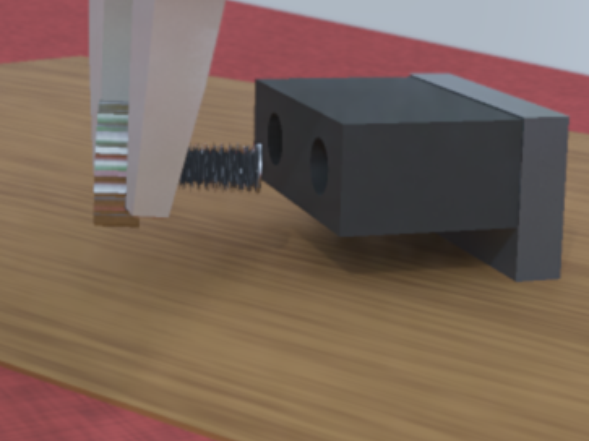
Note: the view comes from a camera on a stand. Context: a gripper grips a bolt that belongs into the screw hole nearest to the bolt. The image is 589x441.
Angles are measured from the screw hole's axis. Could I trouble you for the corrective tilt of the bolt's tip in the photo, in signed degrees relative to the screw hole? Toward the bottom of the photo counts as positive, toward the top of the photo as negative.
-4.1°
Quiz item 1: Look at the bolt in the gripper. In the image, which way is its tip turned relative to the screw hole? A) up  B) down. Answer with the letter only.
B
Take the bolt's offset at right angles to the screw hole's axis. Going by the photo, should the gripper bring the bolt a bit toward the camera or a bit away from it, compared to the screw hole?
A bit toward the camera, 4.7 mm.
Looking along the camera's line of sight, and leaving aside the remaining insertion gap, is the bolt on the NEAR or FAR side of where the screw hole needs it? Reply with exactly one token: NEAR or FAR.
FAR
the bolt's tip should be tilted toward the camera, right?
no
